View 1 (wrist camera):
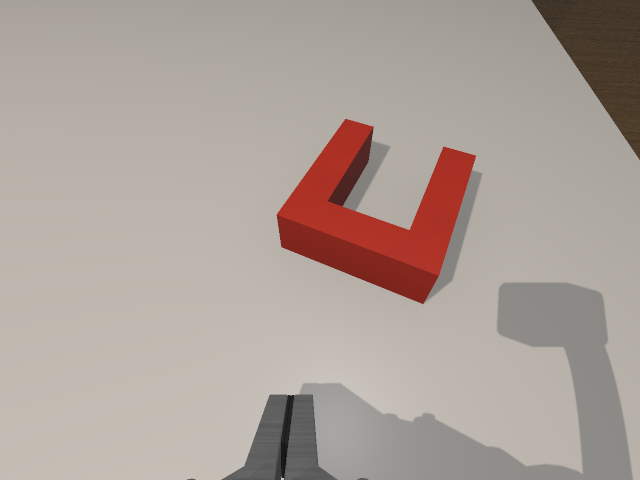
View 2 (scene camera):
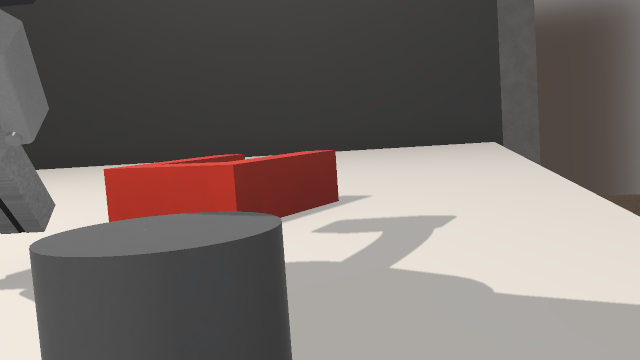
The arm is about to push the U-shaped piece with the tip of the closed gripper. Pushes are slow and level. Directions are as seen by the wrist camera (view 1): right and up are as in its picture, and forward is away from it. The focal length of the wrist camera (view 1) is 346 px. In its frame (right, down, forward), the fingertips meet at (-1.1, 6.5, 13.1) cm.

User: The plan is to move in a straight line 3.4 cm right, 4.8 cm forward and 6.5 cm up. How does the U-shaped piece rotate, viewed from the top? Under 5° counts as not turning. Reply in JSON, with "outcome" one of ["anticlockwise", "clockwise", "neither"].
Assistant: {"outcome": "neither"}

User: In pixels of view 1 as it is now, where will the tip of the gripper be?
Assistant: (364, 238)

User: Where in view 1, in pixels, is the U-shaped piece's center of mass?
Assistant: (375, 209)

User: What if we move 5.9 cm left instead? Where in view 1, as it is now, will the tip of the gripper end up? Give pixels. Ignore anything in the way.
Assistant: (135, 410)

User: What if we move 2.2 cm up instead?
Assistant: (291, 353)
